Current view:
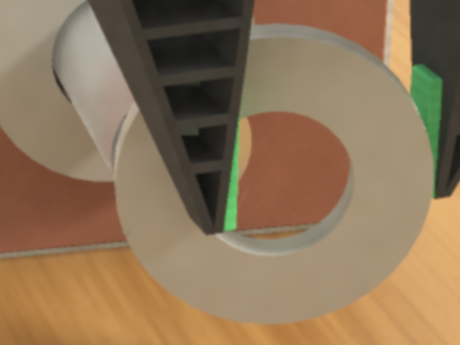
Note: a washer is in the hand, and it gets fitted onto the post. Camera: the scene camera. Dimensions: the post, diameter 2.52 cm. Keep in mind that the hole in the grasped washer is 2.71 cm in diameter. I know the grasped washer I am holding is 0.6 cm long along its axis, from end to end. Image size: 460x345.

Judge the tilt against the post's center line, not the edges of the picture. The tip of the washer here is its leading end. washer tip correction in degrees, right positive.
-12
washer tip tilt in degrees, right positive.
12
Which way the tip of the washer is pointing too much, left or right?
It points too much to the right.
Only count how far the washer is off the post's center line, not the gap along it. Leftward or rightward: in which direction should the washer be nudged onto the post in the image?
Leftward
